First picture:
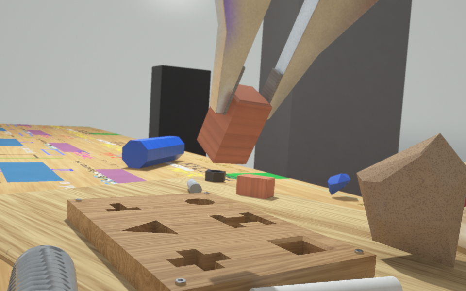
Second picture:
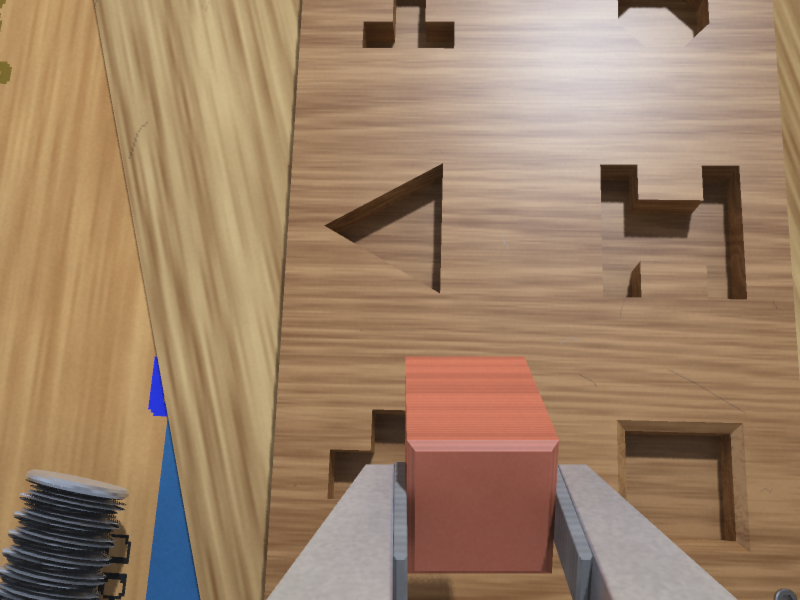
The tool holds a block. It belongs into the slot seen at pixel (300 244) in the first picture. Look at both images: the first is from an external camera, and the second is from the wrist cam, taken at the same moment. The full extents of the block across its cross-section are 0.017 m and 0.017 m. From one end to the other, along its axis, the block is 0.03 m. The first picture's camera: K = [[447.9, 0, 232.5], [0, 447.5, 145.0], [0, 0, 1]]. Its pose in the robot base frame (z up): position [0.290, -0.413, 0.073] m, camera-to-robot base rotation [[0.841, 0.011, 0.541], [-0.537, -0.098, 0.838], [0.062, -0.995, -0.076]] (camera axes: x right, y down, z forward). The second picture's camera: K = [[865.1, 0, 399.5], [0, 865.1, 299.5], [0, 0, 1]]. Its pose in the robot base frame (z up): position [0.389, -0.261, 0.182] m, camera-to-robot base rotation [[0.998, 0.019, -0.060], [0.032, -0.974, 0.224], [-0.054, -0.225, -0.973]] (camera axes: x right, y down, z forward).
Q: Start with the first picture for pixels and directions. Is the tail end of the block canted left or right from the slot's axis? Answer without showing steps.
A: right
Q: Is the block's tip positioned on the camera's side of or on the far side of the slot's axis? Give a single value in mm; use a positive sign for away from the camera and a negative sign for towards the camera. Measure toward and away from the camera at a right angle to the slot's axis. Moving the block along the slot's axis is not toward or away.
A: -18.4
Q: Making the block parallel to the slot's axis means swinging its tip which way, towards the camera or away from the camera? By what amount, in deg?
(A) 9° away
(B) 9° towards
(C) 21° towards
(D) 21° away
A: C
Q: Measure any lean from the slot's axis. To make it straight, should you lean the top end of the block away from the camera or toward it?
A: away
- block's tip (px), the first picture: [220, 153]
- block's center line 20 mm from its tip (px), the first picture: [237, 114]
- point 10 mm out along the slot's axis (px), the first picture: [302, 224]
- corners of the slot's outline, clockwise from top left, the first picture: [271, 241], [302, 236], [331, 248], [298, 253]
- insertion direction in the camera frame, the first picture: [-0.06, 1.00, 0.08]
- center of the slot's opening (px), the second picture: [682, 485]
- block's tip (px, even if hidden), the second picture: [463, 408]
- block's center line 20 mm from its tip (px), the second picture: [474, 471]
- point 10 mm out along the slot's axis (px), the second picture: [697, 484]
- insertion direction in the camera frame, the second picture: [0.05, 0.23, 0.97]
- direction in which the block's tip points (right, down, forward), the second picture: [0.00, -0.27, 0.96]
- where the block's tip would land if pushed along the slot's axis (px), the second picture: [459, 431]
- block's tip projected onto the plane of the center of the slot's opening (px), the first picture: [214, 249]
